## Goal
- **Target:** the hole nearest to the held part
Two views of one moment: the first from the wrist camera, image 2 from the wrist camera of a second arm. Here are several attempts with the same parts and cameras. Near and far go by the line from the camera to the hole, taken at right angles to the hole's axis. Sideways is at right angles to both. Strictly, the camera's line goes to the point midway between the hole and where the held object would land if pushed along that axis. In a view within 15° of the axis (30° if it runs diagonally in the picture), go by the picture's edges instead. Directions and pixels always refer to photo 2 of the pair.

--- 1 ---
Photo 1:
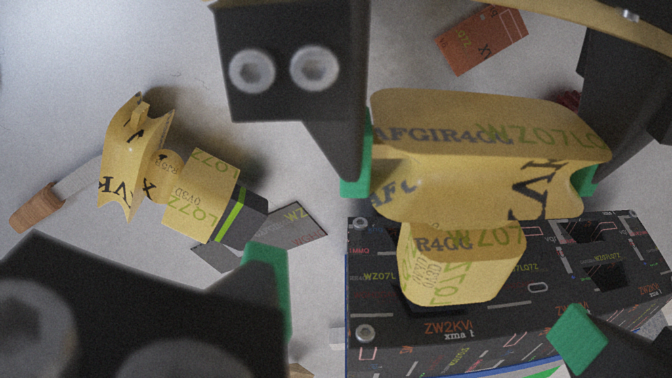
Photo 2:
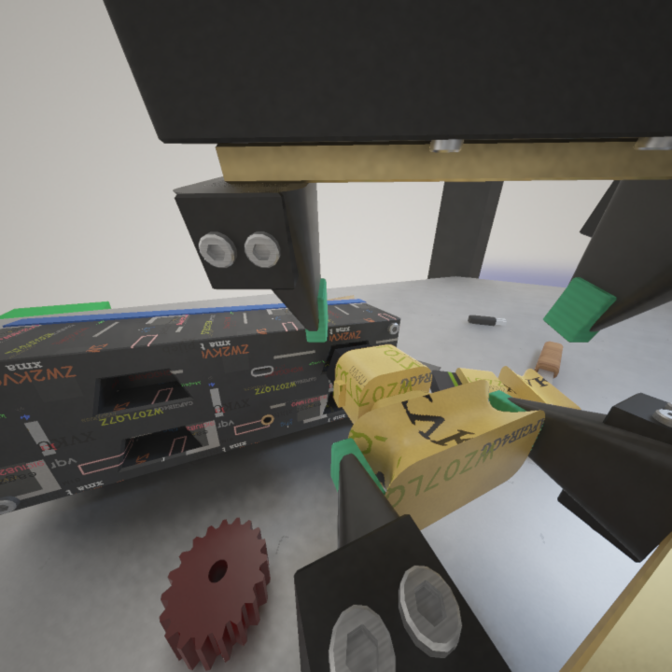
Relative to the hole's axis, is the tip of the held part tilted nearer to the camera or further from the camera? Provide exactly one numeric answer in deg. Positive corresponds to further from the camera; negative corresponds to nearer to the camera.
0
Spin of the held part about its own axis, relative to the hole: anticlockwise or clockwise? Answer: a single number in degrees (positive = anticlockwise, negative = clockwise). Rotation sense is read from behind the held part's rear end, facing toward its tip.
0
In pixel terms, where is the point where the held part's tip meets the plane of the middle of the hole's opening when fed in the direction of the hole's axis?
(349, 356)

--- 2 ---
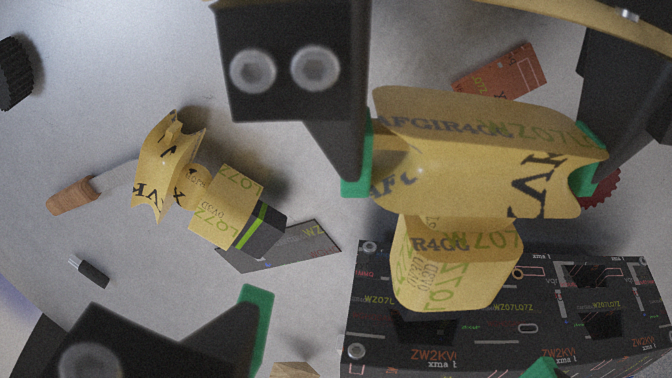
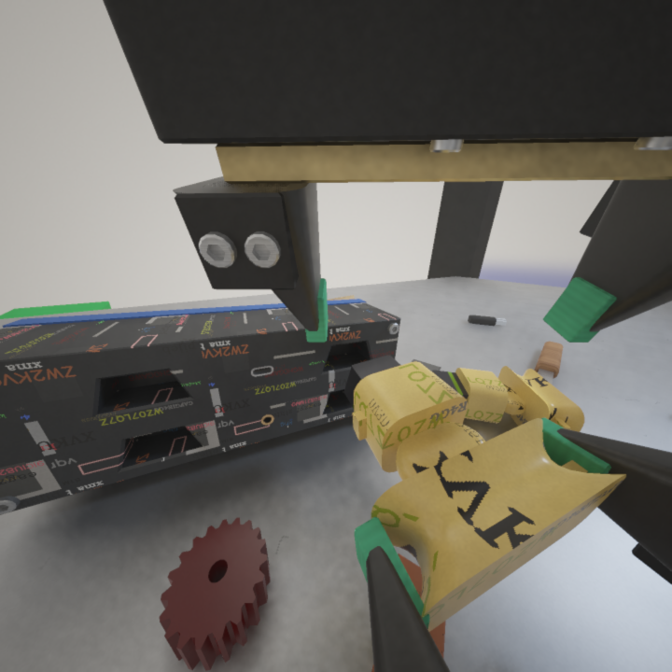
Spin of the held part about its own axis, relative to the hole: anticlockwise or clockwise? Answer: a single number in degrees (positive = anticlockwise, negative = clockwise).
8
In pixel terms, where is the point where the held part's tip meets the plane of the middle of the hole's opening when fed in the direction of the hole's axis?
(354, 356)

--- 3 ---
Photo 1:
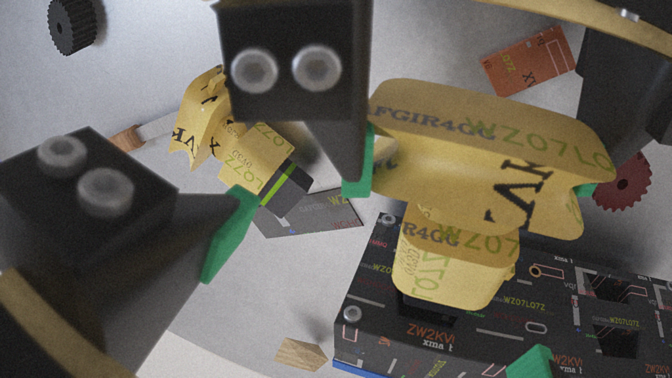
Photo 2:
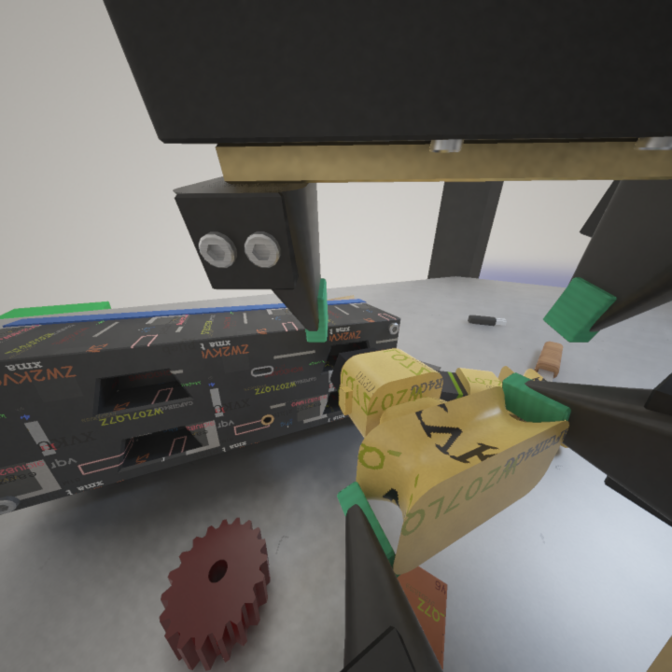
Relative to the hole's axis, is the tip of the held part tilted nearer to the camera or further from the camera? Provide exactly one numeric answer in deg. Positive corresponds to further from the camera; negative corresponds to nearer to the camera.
0
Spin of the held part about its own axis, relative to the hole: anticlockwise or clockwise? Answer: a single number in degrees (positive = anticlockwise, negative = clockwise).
0
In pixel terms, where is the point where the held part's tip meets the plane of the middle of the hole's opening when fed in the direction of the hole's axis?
(349, 356)

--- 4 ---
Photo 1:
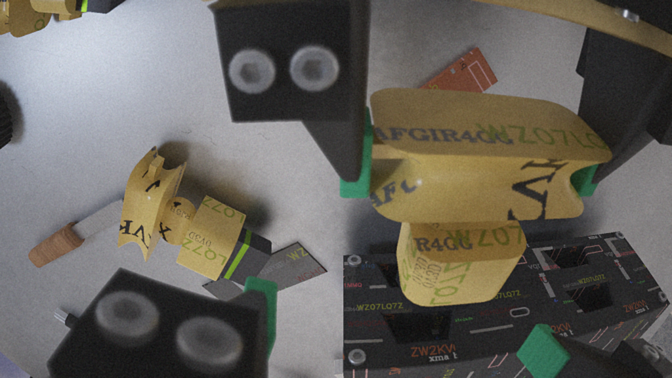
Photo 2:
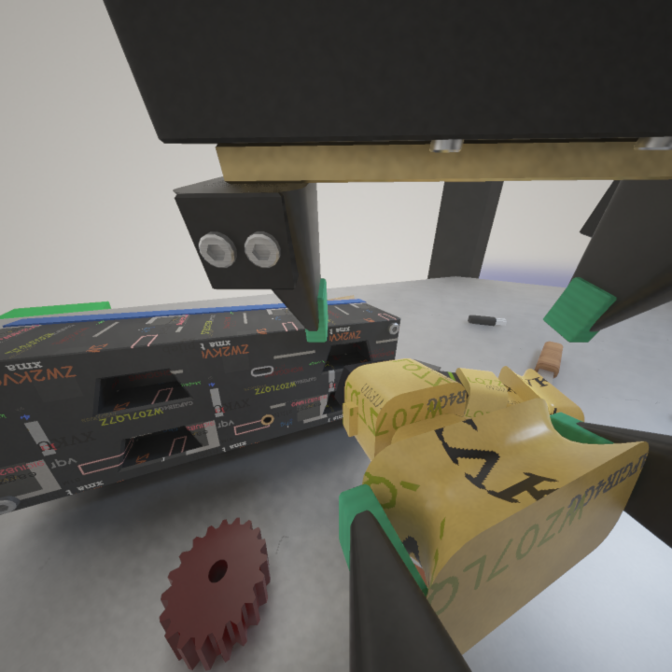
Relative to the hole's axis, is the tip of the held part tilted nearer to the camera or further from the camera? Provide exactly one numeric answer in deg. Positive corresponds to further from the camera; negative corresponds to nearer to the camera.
6
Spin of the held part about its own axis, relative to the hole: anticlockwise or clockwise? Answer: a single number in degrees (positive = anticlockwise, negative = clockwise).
0
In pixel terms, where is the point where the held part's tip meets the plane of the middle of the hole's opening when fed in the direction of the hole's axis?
(344, 357)
